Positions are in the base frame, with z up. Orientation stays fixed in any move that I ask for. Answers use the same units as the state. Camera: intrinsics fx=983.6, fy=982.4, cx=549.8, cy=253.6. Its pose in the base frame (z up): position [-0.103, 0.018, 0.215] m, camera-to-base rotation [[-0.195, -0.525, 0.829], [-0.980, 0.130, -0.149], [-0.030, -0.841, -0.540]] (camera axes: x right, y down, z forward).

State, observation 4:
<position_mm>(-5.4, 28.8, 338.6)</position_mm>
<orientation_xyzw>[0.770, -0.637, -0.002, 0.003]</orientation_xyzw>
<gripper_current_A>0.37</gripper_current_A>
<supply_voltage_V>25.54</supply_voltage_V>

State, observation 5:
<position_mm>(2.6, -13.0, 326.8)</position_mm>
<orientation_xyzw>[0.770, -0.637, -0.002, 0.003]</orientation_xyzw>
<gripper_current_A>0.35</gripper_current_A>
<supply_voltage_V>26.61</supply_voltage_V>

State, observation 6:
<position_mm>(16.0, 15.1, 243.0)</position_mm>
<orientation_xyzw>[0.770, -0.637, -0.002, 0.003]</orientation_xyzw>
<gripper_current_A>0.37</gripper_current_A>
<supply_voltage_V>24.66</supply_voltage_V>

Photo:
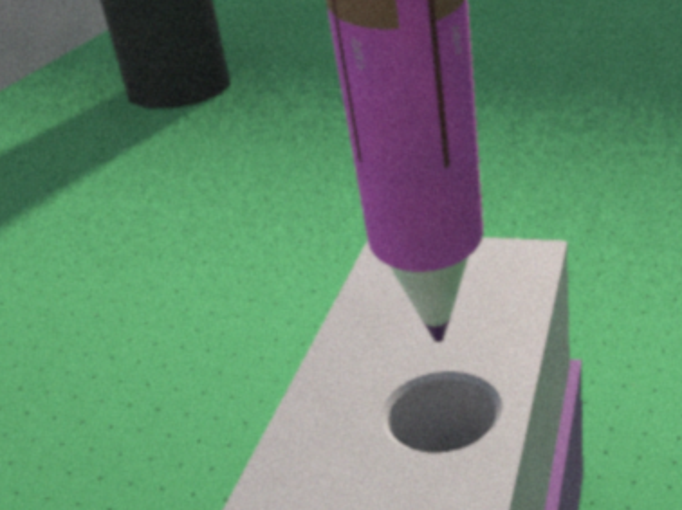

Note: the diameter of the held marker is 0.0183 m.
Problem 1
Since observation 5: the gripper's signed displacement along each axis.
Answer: (13.4, 28.1, -83.8)

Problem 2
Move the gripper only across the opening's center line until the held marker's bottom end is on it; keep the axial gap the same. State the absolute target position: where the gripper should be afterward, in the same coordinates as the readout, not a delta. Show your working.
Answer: Now at (16.0, 15.1, 243.0)
Move by (4.2, 0.8, 0.0)
x: 16.0 + 4.2 = 20.2
y: 15.1 + 0.8 = 15.9
z: 243.0 + 0.0 = 243.0
Answer: (20.2, 15.9, 243.0)

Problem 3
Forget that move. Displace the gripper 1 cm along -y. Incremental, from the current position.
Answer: (0.0, -10.0, 0.0)
